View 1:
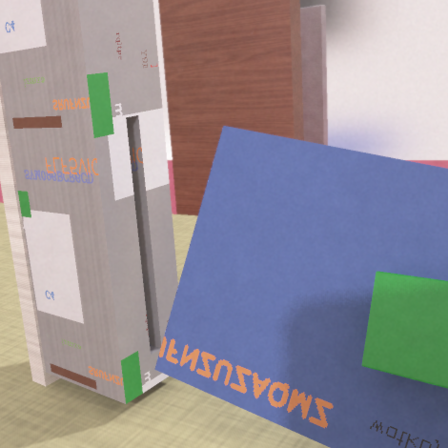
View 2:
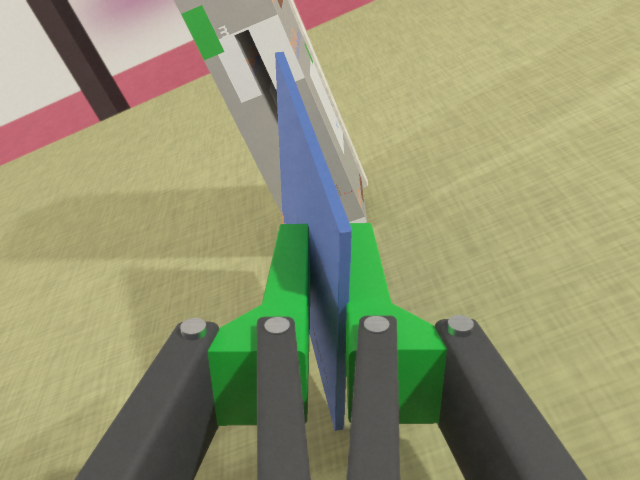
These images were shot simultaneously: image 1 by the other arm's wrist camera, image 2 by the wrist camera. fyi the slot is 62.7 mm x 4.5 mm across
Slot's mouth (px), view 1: [144, 240]
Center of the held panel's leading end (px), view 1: [190, 249]
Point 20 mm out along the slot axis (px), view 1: [208, 249]
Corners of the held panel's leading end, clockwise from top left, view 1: [222, 126], [226, 128], [159, 367], [154, 368]
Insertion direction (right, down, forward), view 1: [-0.72, -0.11, 0.69]
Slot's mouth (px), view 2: [285, 128]
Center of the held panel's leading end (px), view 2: [283, 150]
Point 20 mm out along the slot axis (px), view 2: [282, 155]
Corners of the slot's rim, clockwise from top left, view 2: [234, 35], [248, 29], [330, 208], [317, 213]
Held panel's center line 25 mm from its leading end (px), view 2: [298, 201]
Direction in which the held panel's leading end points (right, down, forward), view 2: [-0.20, -0.63, 0.75]
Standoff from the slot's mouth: 14.8 mm
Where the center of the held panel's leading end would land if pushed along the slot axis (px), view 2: [285, 130]
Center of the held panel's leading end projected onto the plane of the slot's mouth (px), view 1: [144, 243]
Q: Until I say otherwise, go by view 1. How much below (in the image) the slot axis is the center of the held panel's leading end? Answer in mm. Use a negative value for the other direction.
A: 0.8
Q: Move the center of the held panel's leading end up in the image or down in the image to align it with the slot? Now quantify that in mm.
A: 0.8 mm up
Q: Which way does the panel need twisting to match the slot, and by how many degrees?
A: Counterclockwise, 21°
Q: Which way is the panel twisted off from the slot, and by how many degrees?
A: Clockwise, 21°
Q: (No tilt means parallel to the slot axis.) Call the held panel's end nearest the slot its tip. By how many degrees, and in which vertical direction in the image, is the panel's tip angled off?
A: 8° up
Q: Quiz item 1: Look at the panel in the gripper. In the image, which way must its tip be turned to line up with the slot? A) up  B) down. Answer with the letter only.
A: B
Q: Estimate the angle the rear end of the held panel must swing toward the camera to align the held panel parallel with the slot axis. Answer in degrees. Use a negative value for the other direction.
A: 12
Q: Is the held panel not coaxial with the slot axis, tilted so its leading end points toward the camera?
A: Yes
